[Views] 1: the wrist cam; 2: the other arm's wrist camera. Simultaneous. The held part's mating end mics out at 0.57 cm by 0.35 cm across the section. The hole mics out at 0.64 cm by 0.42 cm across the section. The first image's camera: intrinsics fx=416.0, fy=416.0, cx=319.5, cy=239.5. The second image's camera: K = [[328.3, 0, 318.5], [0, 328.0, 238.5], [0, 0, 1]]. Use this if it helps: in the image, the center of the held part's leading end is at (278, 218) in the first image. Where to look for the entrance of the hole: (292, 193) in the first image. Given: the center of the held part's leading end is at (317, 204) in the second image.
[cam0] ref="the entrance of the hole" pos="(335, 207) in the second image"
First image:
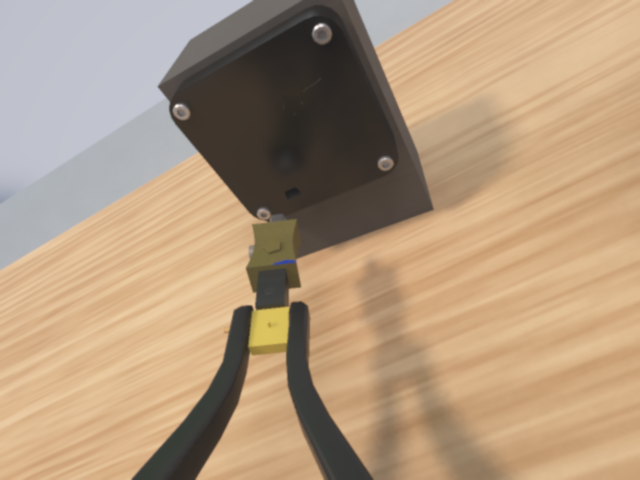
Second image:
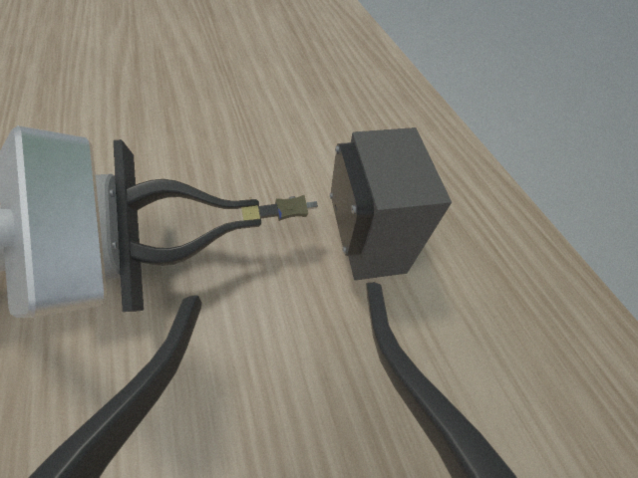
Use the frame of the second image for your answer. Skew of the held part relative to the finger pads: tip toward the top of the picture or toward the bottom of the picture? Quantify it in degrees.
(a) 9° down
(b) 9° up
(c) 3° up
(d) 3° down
c
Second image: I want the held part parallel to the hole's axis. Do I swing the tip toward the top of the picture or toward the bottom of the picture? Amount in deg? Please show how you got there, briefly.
Tip at (317, 204)
50 mm back along its center line: (252, 213)
If it were straight, that would be at (251, 210)
The difference has a component of 2.8 px toward the bottom of the picture
At about 1.34 px/mm, that's 2.8 / 1.34 = 2.1 mm
Its back end leans asin(2.1 / 50) = 2° that way, so its tip points toward the top of the picture
Answer: Down, 2°
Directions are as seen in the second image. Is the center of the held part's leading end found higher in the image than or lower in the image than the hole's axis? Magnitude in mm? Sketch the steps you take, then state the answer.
Tip at (317, 204), hole at (335, 207)
Gap along the axis ≈ 14.4 mm
Pushed straight in, it lands at (335, 202)
Its miss has a component of 5.5 px toward the top of the picture
Scale that way ≈ 1.28 px/mm
Offset = 5.5 / 1.28 = 4.3 mm
Answer: Higher, 4.3 mm
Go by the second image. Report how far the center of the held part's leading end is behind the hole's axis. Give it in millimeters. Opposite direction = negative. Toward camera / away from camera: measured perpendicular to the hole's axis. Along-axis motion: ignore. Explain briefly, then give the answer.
The second image: tip at (317, 204), hole at (335, 207)
The first image: tip at (278, 218), hole at (292, 193)
Let g be the gap along the axis, d the offset away from the second image's camera, and s the offset downward in the second image
s ≈ -4.3 mm
In the second image it looks 14.3 mm out along the axis: 0.98 g + 0.19 d = 14.3
In the first image it looks 9.4 mm out along the axis: 0.61 g + 0.79 d + 0.03 s = 9.4
Solving: g = 14.4 mm, d = 0.9 mm
Answer: 0.9
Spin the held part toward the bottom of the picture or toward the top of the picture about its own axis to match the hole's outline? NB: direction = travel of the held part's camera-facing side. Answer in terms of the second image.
Up
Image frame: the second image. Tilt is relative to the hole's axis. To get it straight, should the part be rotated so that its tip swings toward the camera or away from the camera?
Toward the camera
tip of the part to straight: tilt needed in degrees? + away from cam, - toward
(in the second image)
-6°
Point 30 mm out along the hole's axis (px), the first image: (286, 248)
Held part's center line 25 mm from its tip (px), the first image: (275, 264)
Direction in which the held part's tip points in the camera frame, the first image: [-0.04, -0.62, 0.79]
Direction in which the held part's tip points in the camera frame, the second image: [0.96, -0.16, 0.24]
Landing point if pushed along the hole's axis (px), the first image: (281, 193)
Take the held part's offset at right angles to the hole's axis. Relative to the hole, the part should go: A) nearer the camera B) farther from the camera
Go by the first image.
A
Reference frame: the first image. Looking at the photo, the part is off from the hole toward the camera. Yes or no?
No
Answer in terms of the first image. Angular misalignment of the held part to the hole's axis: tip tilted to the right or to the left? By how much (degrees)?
Left, 3°
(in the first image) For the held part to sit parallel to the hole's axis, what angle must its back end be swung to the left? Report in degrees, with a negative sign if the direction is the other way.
3
